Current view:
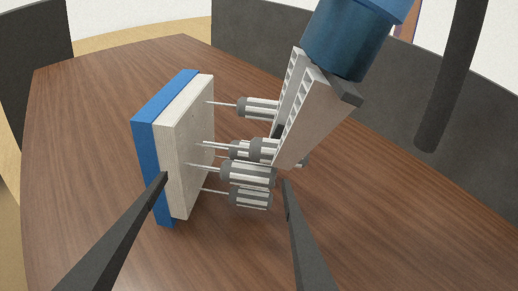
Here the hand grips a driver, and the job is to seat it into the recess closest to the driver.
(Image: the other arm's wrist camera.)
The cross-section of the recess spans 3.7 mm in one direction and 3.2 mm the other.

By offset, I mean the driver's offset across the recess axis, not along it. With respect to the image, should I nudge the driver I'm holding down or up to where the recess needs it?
up

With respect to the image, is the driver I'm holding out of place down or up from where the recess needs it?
down
